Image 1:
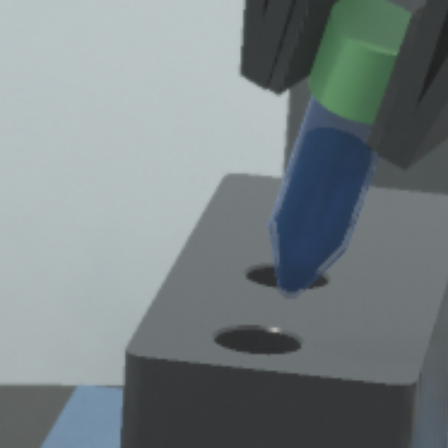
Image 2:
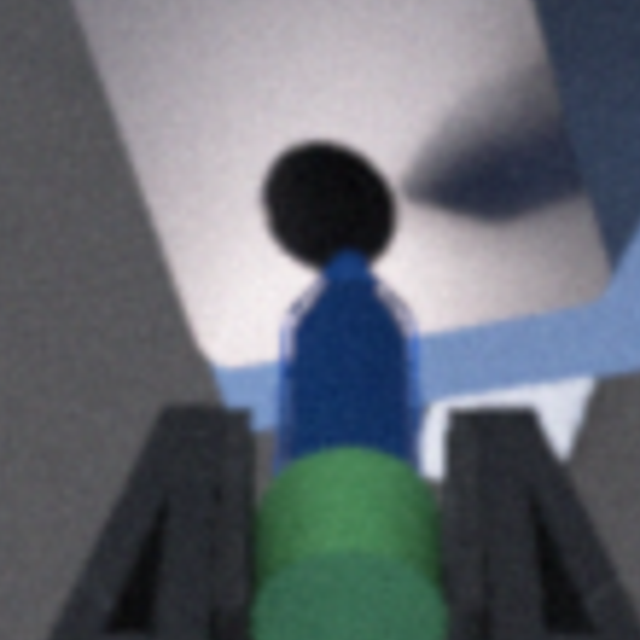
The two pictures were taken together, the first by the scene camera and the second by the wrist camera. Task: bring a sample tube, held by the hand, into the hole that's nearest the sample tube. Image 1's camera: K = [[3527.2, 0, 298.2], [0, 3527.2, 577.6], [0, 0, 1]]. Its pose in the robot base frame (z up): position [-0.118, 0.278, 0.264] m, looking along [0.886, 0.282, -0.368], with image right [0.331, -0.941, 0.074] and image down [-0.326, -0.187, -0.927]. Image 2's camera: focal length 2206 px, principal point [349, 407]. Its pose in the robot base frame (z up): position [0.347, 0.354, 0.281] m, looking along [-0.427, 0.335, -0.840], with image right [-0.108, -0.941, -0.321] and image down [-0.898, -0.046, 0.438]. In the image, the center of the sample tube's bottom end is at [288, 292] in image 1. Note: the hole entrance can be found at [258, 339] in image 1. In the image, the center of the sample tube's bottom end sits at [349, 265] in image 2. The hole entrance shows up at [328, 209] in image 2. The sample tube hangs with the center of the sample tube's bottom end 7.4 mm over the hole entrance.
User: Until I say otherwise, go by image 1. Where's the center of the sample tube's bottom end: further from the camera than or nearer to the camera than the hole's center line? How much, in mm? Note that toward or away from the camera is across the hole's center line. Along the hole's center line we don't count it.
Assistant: Nearer, 2.9 mm
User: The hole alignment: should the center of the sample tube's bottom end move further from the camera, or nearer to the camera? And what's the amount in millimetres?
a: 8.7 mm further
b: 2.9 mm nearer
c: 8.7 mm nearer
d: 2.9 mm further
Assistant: d
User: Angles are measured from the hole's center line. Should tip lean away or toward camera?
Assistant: toward
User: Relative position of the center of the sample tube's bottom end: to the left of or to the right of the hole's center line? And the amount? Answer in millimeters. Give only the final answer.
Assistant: Right, 3.3 mm
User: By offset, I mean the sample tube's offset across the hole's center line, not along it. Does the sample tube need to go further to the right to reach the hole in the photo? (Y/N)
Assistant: N
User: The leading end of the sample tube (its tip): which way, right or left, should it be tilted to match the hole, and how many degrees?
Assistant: Right, 12°
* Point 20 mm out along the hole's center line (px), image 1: [269, 187]
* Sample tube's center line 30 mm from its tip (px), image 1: [356, 95]
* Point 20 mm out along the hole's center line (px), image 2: [237, 309]
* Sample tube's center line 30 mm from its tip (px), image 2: [349, 519]
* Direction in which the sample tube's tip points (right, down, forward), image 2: [0.00, -0.61, 0.79]
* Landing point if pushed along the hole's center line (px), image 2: [378, 230]
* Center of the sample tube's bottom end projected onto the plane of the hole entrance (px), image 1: [283, 348]
